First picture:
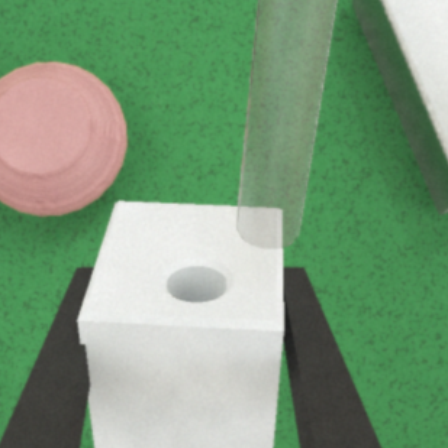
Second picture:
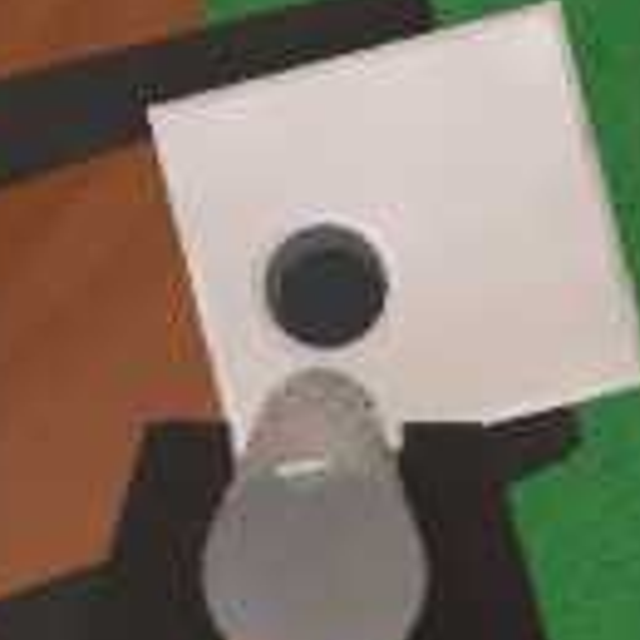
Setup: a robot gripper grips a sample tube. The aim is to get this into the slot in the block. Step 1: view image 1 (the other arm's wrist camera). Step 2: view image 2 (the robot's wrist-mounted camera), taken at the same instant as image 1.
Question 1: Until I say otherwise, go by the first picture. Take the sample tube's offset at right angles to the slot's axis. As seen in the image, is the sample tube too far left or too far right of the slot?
Too far right

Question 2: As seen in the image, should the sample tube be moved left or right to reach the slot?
Left

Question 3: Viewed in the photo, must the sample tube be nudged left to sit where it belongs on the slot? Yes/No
Yes

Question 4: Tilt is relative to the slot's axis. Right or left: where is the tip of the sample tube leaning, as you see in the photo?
left

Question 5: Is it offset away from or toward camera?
Toward

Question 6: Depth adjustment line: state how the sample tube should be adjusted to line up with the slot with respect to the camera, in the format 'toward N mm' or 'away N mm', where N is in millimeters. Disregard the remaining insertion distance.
away 3.6 mm
